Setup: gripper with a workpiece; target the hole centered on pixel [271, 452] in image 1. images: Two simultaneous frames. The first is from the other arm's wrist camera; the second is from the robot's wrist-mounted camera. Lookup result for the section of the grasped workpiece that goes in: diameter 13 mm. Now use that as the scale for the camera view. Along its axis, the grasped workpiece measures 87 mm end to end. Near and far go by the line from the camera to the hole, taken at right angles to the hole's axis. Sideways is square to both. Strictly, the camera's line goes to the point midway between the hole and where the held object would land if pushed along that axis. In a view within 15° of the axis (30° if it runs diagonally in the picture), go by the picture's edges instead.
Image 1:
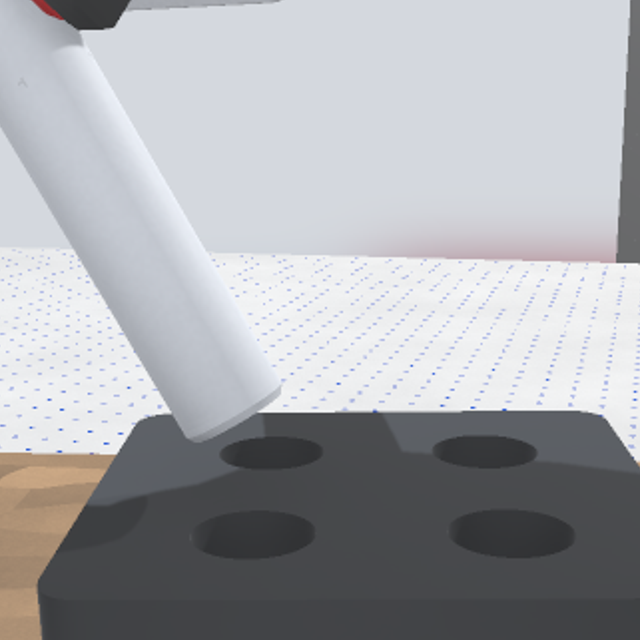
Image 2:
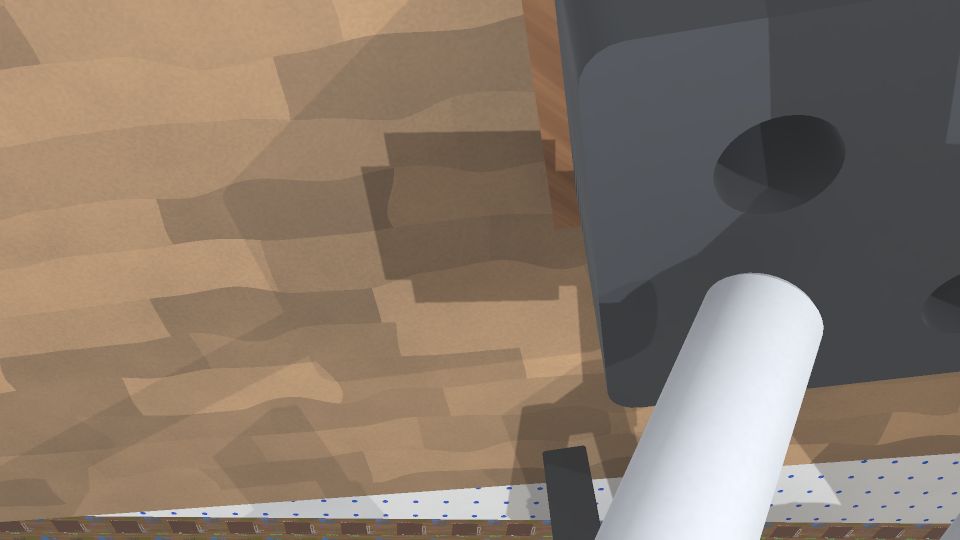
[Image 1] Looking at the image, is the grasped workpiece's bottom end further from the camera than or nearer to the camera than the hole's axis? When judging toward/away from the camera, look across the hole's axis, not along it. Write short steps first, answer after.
Image 1: tip at (238, 417), hole at (271, 452)
Image 2: tip at (763, 312), hole at (778, 167)
Let g be the gap along the axis, d the offset away from image 1's camera, and s the offset to the right in image 1
s ≈ -4.0 mm
In image 1 it looks 4.3 mm out along the axis: 0.95 g + 0.31 d = 4.3
In image 2 it looks 14.3 mm out along the axis: 0.7 g - 0.68 d + 0.19 s = 14.3
Solving: g = 8.8 mm, d = -13.1 mm
So: nearer
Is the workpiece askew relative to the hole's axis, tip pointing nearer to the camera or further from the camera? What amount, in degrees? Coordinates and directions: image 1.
9° nearer
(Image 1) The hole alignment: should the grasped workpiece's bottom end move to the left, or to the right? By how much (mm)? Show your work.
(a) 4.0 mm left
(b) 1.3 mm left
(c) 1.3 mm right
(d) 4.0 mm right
Tip at (238, 417), hole at (271, 452)
Gap along the axis ≈ 8.8 mm
Pushed straight in, it lands at (241, 487)
Its miss has a component of 31.6 px to the left
Scale that way ≈ 8.0 px/mm
Offset = 31.6 / 8.0 = 4.0 mm
So: d
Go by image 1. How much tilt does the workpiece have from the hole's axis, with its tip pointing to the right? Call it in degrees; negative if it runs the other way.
28
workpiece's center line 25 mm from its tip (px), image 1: (128, 230)
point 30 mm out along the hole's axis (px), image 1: (264, 221)
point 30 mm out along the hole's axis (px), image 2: (879, 405)
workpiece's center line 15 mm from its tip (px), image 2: (725, 413)
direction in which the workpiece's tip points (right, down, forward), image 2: [0.47, -0.64, 0.61]
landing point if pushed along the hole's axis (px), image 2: (744, 255)
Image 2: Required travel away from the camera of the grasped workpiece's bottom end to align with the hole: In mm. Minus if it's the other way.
-11.8
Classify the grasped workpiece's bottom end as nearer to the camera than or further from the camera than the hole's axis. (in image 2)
further
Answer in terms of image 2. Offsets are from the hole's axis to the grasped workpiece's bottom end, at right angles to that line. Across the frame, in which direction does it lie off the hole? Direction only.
left
